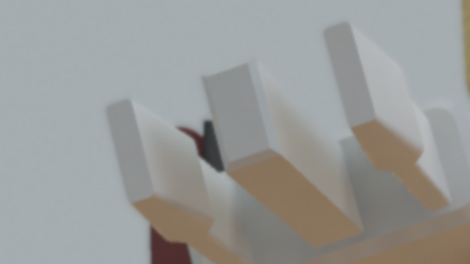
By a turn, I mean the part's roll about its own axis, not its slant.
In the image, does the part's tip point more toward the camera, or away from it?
toward
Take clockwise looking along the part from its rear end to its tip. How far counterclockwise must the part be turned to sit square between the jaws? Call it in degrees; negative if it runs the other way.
14
